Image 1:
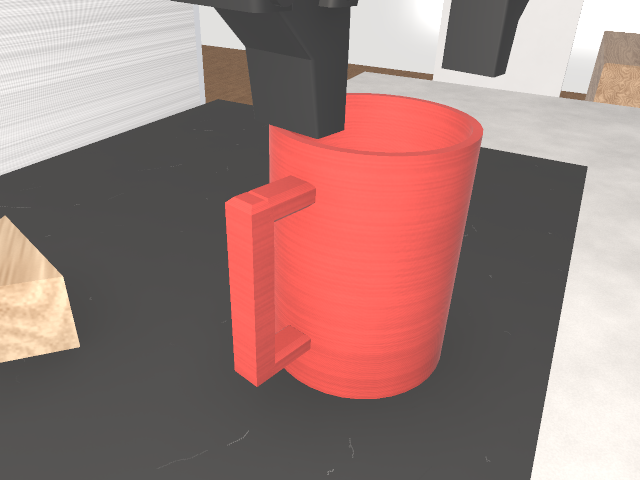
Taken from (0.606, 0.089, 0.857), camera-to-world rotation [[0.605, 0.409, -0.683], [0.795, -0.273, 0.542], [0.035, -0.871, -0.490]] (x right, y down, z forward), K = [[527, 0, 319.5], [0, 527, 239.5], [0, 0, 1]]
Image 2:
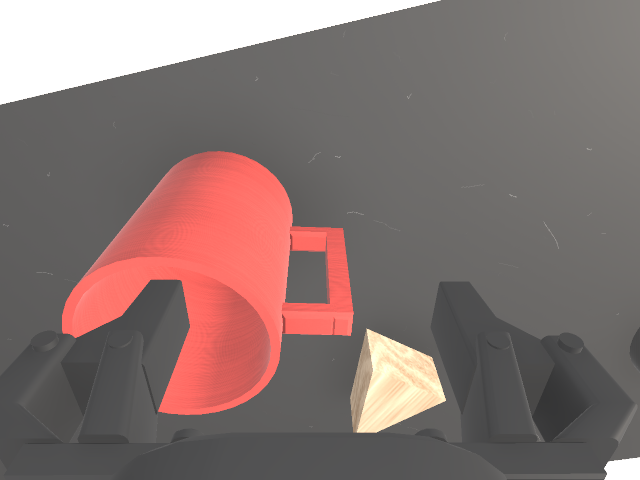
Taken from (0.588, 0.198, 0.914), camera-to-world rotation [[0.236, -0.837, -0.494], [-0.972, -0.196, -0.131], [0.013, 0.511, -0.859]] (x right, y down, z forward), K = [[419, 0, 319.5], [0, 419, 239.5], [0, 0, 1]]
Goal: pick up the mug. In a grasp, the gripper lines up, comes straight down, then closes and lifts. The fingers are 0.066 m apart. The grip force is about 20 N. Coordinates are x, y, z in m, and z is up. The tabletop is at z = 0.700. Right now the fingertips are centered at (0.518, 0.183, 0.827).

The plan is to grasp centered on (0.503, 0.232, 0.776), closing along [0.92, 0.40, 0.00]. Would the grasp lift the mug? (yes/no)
yes
